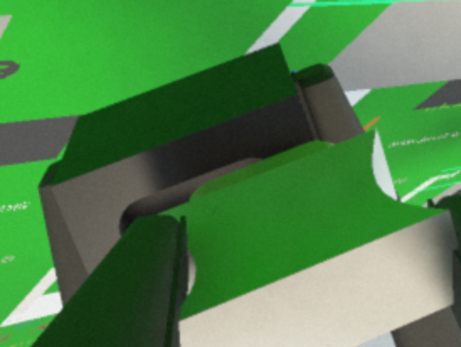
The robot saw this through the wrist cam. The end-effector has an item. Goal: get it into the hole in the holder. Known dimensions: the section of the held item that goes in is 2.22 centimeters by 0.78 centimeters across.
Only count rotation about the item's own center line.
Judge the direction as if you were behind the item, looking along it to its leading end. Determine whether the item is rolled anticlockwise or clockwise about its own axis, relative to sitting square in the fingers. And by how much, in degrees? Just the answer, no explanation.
Anticlockwise, 15 degrees
